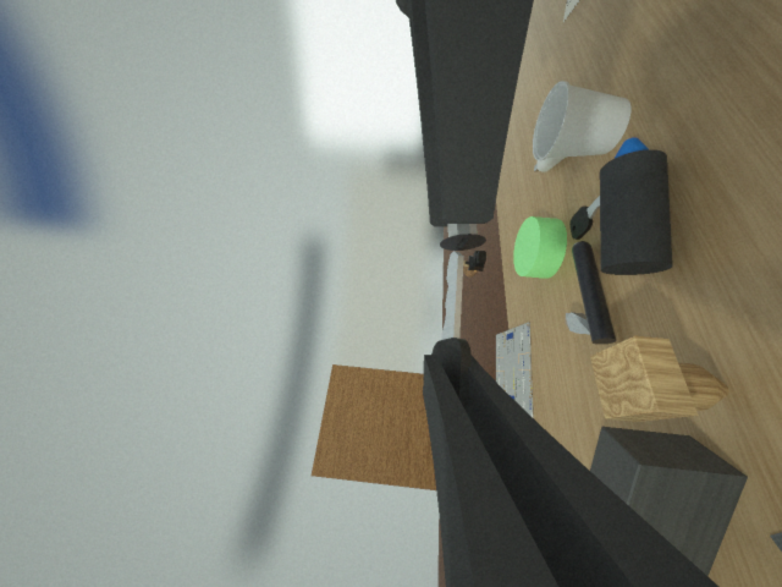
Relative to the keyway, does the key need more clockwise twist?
No.
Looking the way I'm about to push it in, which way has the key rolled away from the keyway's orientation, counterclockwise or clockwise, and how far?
Clockwise, 14.7°.
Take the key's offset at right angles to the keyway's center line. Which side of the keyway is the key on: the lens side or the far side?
the far side
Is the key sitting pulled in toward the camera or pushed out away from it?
Pushed out away from the camera, 9 mm.
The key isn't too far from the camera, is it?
Yes, it is.
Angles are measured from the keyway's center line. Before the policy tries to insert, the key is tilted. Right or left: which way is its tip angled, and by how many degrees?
Right, 6.0 degrees
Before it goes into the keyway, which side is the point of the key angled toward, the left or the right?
It's angled toward the right.
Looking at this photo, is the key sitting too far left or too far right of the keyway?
It's sitting too far left.
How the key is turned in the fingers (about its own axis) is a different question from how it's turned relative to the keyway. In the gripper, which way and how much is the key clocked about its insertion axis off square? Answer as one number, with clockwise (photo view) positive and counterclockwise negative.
15.1°
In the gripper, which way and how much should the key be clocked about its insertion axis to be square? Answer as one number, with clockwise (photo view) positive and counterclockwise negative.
-15.1°
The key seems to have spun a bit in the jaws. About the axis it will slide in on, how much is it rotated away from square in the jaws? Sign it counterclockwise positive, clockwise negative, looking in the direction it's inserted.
-15.1°
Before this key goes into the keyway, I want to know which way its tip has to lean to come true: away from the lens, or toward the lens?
Toward the lens
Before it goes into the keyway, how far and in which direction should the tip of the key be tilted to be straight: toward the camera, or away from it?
7.9° toward the camera
